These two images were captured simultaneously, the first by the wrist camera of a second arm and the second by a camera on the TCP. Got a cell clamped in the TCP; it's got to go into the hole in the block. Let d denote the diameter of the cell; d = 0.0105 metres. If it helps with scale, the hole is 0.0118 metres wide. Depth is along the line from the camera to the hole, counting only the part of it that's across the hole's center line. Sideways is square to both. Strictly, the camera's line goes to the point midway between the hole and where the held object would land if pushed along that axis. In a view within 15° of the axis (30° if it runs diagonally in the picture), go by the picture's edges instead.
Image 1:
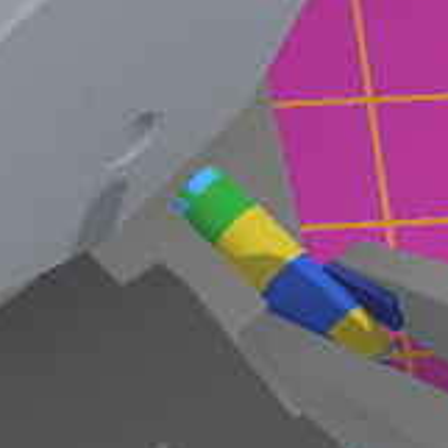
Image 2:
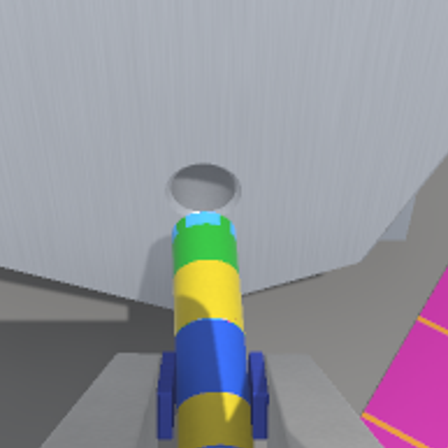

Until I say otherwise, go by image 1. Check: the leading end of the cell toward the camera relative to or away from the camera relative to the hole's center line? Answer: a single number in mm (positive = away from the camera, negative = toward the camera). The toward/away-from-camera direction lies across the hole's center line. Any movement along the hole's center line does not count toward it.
-6
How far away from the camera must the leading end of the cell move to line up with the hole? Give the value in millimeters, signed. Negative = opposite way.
6
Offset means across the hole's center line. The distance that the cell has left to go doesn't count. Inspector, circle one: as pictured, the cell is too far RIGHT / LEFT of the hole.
Right
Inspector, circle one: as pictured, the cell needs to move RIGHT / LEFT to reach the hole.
Left
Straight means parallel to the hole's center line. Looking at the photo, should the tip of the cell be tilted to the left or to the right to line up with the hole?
To the right.
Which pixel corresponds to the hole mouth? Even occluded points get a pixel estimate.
x=132, y=140
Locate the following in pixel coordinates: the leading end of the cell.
x=194, y=186
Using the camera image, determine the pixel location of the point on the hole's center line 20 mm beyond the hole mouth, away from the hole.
x=206, y=219
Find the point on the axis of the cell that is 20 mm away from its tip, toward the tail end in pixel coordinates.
x=275, y=266
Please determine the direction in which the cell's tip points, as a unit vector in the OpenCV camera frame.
[-0.66, -0.71, 0.24]
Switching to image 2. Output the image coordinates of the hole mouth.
x=203, y=192
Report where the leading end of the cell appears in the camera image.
x=203, y=232
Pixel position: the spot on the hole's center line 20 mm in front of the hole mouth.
x=204, y=276
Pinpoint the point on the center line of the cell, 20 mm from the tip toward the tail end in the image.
x=209, y=328
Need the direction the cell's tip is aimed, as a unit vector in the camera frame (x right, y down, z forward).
[-0.05, -0.80, 0.60]
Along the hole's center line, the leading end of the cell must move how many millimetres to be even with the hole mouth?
16 mm
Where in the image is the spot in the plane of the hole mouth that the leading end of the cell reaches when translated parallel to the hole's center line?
x=202, y=165
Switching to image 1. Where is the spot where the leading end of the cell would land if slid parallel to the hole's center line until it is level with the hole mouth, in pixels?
x=133, y=122
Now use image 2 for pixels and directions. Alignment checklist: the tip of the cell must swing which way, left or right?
right
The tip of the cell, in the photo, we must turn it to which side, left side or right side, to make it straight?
right
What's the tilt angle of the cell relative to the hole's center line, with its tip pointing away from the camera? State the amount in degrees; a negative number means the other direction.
0
